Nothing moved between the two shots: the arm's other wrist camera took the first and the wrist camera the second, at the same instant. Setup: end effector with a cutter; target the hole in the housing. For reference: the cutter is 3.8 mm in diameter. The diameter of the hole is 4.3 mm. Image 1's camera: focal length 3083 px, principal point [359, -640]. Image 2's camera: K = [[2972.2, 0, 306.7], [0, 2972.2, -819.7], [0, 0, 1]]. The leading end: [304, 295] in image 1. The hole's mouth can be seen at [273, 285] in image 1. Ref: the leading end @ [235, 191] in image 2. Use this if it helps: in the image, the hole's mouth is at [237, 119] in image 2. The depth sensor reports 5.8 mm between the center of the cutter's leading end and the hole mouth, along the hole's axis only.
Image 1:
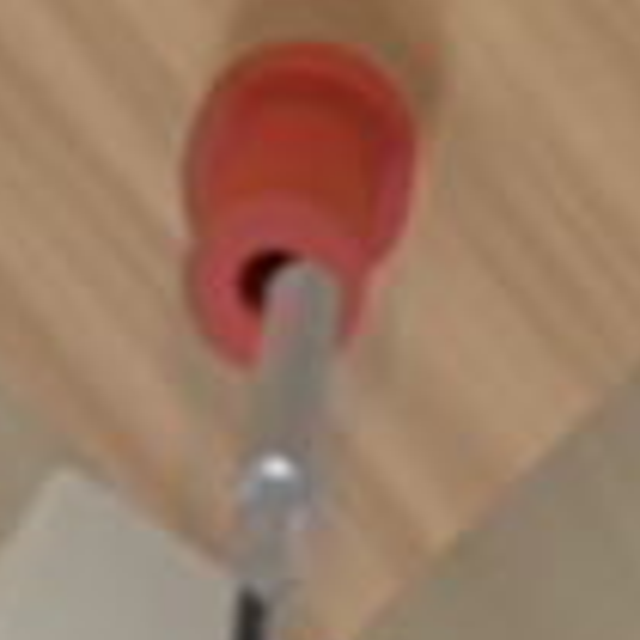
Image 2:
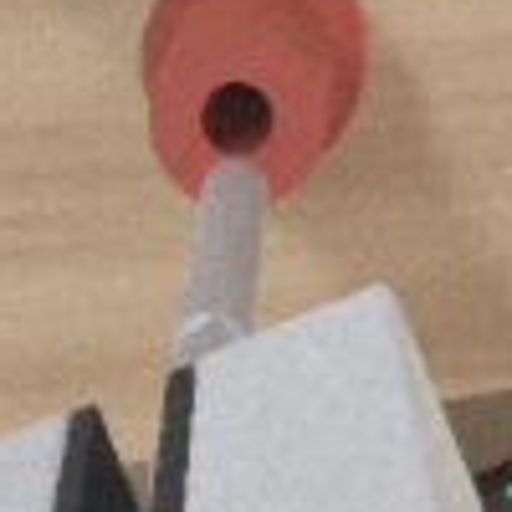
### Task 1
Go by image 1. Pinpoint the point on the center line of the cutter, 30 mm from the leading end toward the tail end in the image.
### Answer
[268, 527]
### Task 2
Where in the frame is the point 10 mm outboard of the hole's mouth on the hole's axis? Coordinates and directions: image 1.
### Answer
[258, 356]
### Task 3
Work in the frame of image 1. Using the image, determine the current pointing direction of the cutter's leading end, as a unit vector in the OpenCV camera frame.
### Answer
[0.04, -0.05, 1.00]
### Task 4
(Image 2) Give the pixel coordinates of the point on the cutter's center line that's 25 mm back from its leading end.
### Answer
[213, 338]
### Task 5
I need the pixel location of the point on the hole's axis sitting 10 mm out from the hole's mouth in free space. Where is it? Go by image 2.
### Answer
[226, 159]
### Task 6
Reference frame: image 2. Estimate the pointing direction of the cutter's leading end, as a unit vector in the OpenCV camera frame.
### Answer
[0.02, 0.06, 1.00]
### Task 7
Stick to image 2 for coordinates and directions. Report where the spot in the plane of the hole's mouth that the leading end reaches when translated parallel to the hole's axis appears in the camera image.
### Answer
[241, 167]
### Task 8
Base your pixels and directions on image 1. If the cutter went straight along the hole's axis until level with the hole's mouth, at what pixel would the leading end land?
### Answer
[311, 256]
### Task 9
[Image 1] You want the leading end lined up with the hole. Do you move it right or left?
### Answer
left
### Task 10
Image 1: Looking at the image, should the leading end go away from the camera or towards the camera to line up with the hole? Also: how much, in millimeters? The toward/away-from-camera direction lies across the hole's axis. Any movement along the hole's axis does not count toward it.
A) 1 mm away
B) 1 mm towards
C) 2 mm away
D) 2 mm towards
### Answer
C
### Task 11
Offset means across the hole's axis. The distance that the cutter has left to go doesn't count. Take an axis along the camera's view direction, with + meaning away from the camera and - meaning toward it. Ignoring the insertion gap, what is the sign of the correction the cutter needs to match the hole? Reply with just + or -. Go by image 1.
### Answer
+
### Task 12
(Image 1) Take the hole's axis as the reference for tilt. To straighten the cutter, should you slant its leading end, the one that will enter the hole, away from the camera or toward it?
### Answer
toward
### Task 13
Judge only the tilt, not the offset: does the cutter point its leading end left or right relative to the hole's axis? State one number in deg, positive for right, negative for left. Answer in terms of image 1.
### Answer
-1
